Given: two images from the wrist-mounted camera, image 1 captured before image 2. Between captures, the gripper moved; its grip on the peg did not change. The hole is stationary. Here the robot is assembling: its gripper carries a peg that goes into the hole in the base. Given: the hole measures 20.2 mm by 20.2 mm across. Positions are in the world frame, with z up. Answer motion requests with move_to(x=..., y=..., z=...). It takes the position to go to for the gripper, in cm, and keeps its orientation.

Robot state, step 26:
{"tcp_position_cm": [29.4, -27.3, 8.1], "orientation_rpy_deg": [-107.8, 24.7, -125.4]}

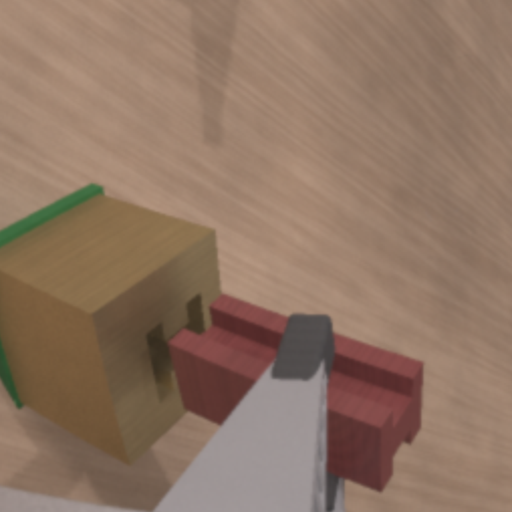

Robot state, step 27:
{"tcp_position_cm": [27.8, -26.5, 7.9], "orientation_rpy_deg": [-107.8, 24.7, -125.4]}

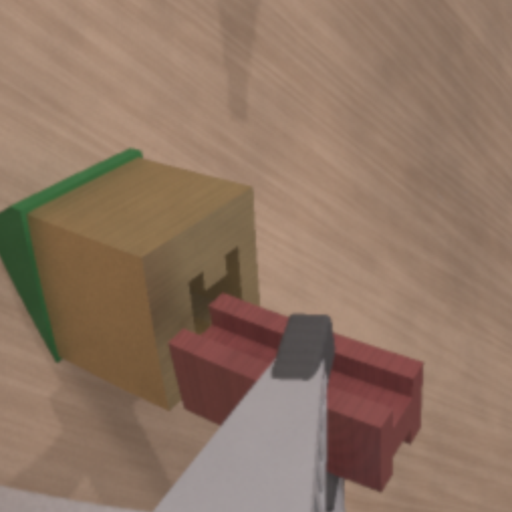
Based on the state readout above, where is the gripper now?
[27.8, -26.5, 7.9]
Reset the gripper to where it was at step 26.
move_to(x=29.4, y=-27.3, z=8.1)
